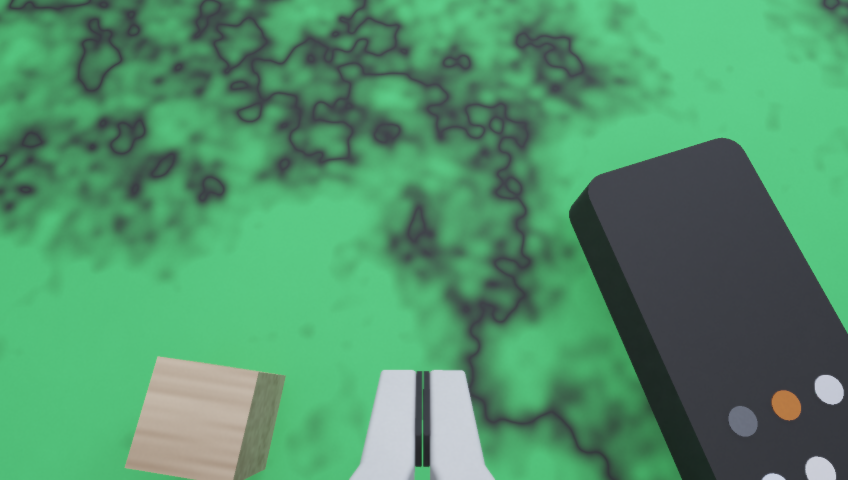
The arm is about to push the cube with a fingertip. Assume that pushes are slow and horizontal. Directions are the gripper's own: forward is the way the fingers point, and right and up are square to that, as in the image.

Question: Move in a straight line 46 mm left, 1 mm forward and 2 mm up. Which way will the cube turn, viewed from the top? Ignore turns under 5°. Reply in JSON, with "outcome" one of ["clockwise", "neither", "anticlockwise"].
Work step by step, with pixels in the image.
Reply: The push goes from [422, 386] to [237, 375].
In the image, it goes mostly left.
The center of mass is at [214, 416]. Projected to the push's height, it's at [202, 417].
The push's line passes above the center of mass.
Pushing left, above the center of mass, turns it counterclockwise.
Answer: {"outcome": "anticlockwise"}

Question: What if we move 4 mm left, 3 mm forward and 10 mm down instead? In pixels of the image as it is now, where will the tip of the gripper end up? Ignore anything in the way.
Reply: [407, 407]

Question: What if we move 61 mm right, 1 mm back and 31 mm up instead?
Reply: [700, 280]
